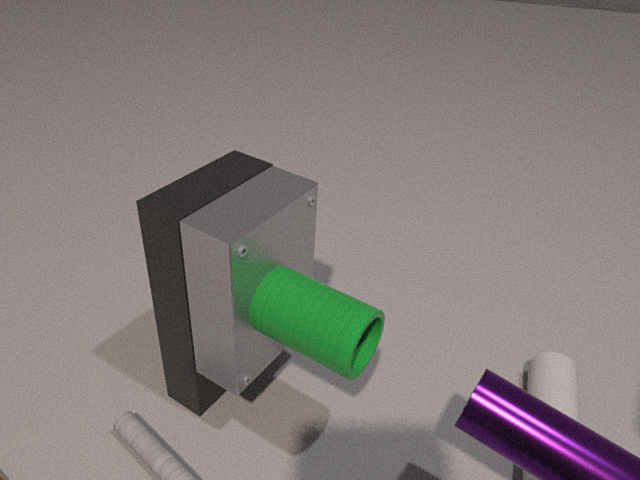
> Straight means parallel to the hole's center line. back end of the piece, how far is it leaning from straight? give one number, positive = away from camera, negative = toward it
+6°
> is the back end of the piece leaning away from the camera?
yes
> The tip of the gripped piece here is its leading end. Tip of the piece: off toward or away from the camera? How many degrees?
Toward, 6°
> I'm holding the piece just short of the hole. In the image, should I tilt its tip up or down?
Down
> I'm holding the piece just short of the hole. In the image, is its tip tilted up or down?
Up
